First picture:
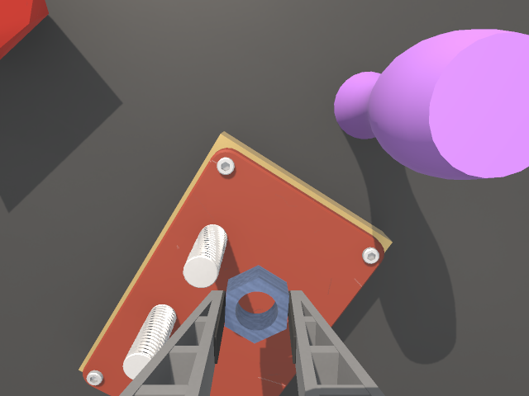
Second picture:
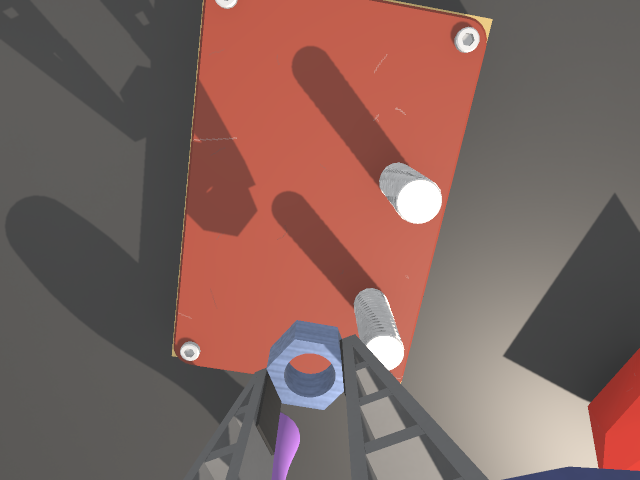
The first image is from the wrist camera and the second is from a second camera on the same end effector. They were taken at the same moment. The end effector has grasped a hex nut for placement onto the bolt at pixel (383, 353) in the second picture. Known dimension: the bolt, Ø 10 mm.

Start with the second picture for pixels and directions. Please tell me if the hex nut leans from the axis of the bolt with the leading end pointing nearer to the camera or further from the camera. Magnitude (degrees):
Nearer, 2°

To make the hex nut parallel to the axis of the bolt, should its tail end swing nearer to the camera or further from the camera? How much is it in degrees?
Nearer, 2°

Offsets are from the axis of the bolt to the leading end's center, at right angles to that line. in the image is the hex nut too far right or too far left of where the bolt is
too far left

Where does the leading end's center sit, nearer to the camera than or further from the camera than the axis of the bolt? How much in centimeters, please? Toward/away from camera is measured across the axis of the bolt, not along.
Nearer, 0.22 cm

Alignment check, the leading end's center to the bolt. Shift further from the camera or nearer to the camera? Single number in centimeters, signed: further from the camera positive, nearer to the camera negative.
+0.22
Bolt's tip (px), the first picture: (200, 272)
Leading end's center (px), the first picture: (256, 295)
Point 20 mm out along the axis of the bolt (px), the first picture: (186, 312)
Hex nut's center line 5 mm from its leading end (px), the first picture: (256, 304)
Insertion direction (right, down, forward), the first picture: [-0.01, -0.24, 0.97]
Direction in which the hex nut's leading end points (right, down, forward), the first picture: [-0.02, -0.21, 0.98]
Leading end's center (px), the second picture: (310, 353)
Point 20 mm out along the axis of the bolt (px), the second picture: (397, 409)
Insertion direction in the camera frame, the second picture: [0.00, -0.28, 0.96]
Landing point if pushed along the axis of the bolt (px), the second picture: (310, 352)
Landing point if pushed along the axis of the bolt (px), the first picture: (256, 294)
